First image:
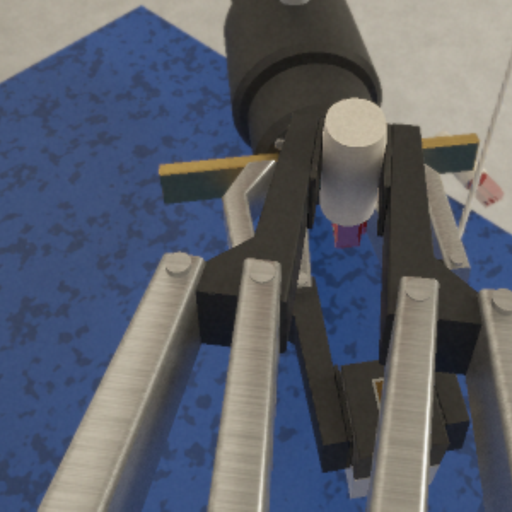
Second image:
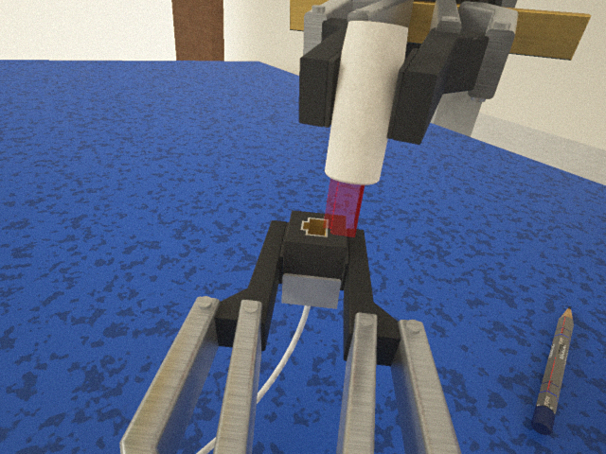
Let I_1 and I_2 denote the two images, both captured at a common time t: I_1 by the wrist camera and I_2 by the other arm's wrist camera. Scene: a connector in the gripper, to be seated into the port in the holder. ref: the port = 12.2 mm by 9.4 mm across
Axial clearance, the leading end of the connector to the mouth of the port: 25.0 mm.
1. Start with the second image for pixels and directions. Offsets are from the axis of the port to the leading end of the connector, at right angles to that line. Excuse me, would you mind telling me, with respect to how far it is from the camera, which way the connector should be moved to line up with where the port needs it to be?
Farther from the camera
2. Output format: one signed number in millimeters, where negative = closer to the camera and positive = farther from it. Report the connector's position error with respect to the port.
-39.1
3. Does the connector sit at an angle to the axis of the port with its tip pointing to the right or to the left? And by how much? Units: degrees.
left, 2°
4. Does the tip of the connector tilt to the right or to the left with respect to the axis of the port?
left
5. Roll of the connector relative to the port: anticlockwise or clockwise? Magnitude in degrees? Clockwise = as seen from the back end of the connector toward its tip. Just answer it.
clockwise, 2°
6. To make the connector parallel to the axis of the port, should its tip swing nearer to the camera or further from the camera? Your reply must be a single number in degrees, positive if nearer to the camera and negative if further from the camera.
-8
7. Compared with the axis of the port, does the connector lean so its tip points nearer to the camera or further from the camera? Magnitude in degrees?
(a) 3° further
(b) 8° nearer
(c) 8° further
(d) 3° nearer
b
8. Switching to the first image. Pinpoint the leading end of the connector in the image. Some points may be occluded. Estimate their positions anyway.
(344, 229)
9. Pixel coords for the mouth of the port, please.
(393, 402)
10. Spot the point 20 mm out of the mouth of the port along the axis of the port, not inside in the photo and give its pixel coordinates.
(402, 368)
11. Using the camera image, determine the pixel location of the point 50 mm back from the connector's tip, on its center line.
(355, 123)
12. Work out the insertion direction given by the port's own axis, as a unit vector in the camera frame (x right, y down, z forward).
[-0.04, 0.72, 0.69]
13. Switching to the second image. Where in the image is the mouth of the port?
(317, 227)
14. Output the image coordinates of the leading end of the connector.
(342, 227)
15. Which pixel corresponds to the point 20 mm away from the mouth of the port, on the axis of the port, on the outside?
(321, 182)
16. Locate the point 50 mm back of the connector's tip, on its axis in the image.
(377, 27)
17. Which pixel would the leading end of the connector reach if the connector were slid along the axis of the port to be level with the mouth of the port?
(332, 293)
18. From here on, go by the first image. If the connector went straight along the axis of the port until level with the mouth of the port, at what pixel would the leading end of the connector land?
(339, 277)
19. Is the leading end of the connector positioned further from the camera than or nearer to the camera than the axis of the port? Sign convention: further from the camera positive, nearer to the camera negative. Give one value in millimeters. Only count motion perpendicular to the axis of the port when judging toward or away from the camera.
+34.1
